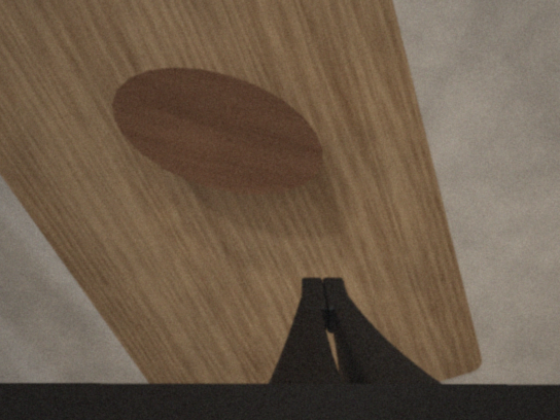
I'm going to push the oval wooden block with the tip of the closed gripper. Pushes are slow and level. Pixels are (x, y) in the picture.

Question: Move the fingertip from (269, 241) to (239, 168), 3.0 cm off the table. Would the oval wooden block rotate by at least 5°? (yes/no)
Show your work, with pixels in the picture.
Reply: In the picture, it goes mostly up.
The center of mass is at (226, 134).
The push's line passes through the center of mass.
Pushing up, through the center of mass, slides it with almost no turn.
Answer: no
